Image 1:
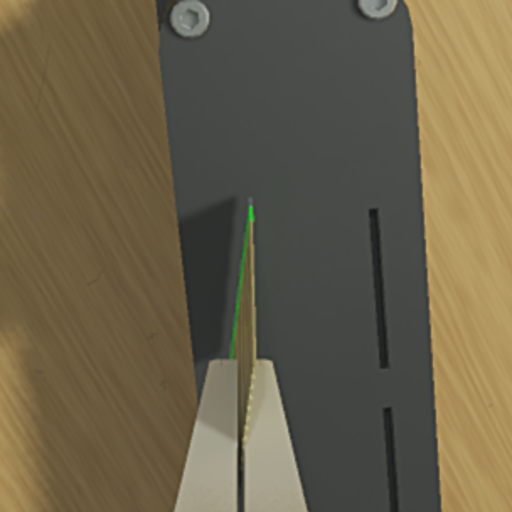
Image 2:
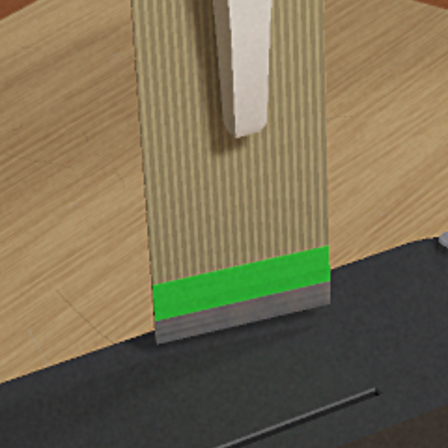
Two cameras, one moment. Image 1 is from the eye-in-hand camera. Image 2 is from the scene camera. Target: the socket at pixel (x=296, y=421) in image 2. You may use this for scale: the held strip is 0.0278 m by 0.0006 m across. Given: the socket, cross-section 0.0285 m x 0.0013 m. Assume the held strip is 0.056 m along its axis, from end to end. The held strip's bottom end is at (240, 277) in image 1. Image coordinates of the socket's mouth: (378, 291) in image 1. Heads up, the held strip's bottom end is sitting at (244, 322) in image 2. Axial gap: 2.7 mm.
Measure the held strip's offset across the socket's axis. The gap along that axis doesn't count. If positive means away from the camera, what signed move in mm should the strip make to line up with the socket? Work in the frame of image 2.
-22.0 mm
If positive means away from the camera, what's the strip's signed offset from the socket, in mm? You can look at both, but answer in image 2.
+22.0 mm
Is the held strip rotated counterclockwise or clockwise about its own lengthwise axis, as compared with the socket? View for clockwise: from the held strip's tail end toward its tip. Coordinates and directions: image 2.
Clockwise
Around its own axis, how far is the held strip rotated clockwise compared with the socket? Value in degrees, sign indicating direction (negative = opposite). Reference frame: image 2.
12.0
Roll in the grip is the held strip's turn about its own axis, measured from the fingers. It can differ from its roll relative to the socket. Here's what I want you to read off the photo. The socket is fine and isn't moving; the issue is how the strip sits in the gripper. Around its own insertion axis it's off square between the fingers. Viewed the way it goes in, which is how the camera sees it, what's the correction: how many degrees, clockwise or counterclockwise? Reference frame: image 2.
6.6 degrees counterclockwise
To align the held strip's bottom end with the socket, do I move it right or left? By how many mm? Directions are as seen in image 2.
7.6 mm right
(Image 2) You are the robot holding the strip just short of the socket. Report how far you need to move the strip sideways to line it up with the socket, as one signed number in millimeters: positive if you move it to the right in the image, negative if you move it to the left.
+7.6 mm
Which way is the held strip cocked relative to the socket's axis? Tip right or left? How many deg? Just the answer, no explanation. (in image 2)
2.1° right
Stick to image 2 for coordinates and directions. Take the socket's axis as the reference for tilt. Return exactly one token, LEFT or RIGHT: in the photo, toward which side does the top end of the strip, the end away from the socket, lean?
LEFT
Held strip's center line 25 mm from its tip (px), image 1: (240, 350)
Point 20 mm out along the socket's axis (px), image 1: (398, 344)
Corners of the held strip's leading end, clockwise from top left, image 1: (248, 200), (252, 200), (233, 352), (229, 351)
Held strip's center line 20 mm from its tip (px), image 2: (238, 204)
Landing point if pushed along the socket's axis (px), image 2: (244, 337)
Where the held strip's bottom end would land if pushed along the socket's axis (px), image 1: (239, 271)
